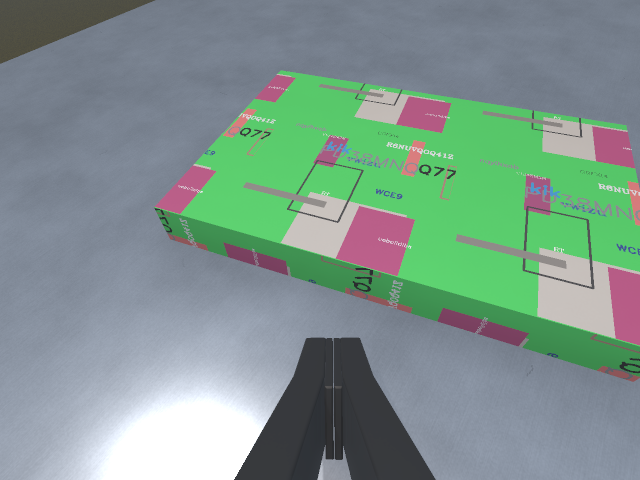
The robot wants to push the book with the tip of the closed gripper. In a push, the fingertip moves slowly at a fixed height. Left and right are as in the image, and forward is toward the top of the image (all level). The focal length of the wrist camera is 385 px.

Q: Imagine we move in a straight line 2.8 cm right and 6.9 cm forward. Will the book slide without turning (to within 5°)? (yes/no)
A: yes
